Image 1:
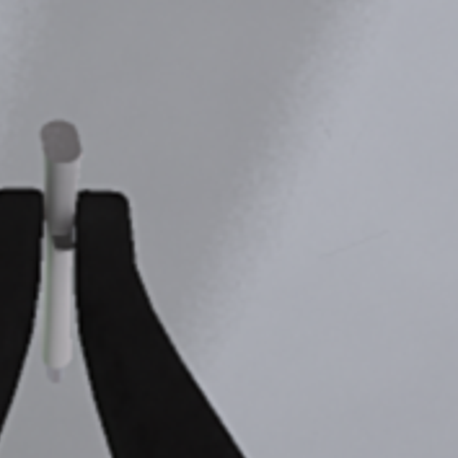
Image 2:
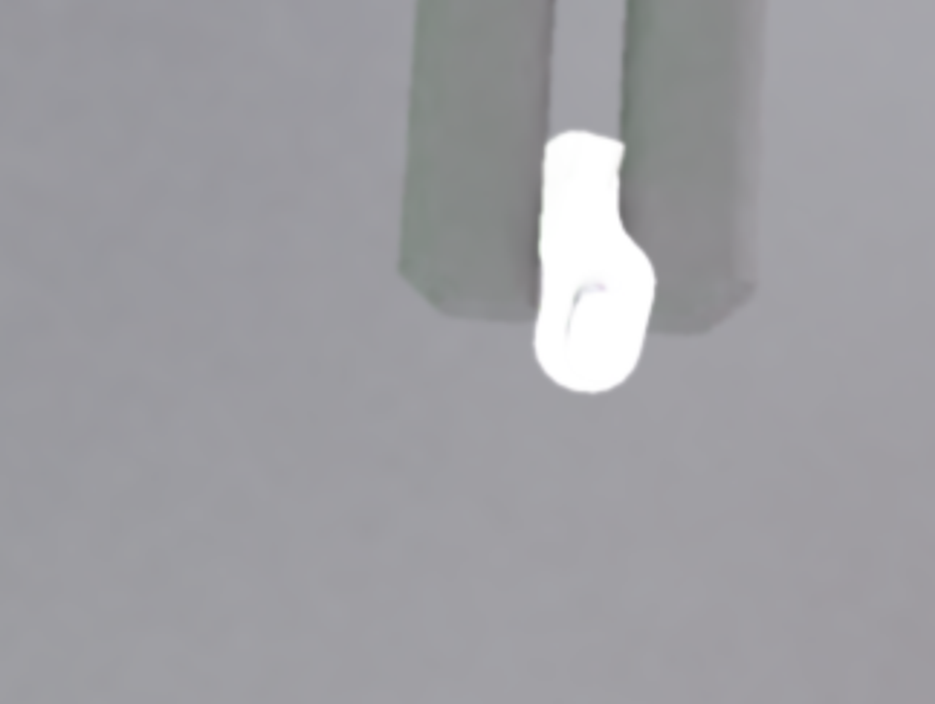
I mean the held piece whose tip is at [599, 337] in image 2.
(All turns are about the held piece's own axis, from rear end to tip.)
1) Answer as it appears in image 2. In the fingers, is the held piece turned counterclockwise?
No
